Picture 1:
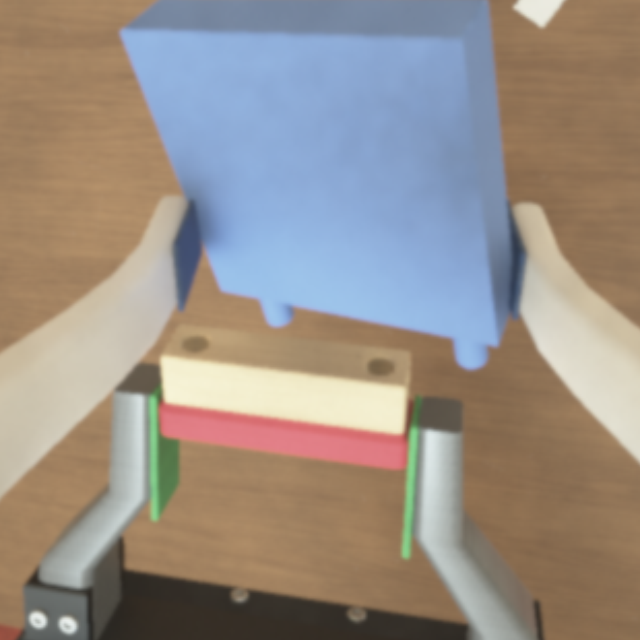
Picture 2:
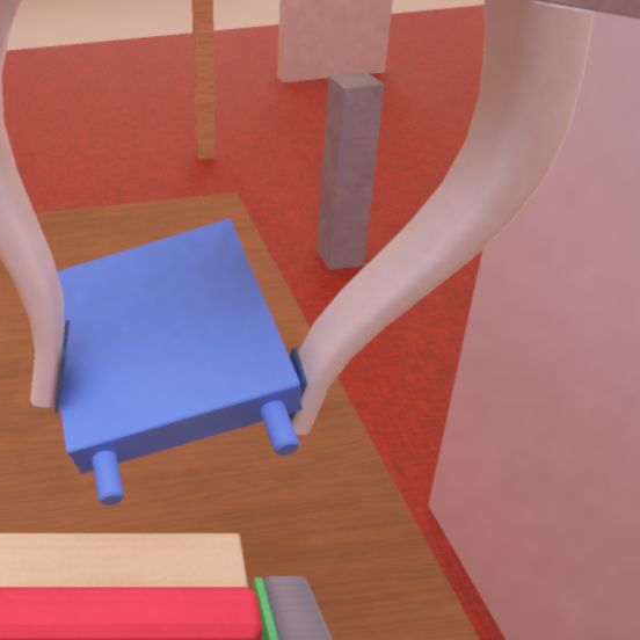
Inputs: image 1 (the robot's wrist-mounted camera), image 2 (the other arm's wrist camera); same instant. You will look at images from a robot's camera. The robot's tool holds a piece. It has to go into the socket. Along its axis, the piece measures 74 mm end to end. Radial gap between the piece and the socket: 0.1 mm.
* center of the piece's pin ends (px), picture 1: (371, 336)
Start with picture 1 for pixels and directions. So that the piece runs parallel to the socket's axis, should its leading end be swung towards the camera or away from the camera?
towards
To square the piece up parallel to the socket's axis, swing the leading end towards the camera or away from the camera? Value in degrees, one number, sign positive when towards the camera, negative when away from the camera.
11
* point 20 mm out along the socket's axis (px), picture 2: (113, 481)
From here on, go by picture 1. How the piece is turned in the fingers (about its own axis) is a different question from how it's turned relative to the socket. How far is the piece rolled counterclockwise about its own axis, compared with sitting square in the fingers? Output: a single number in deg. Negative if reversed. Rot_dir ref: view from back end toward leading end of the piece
-23
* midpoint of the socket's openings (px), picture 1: (286, 353)
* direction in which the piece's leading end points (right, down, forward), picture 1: [0.20, 0.79, 0.58]
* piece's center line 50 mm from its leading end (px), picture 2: (155, 317)
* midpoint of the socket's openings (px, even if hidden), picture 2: (112, 550)
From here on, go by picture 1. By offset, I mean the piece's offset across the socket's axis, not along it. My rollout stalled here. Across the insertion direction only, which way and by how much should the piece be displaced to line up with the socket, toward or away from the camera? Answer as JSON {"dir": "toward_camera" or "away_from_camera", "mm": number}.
{"dir": "away_from_camera", "mm": 12.1}
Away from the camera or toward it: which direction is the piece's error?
Toward the camera.
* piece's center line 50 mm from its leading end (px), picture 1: (321, 139)
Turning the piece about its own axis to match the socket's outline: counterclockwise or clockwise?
counterclockwise
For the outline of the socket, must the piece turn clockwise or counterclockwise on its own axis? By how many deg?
counterclockwise, 16°
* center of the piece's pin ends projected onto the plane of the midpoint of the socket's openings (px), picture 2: (204, 525)
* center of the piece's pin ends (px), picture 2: (199, 475)
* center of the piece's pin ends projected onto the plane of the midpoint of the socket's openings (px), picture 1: (368, 390)
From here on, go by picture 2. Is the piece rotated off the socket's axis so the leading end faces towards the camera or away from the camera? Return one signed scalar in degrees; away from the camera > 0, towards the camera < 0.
13
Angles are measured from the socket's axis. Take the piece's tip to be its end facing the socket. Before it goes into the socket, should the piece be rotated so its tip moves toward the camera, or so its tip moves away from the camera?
It should be rotated so its tip moves toward the camera.
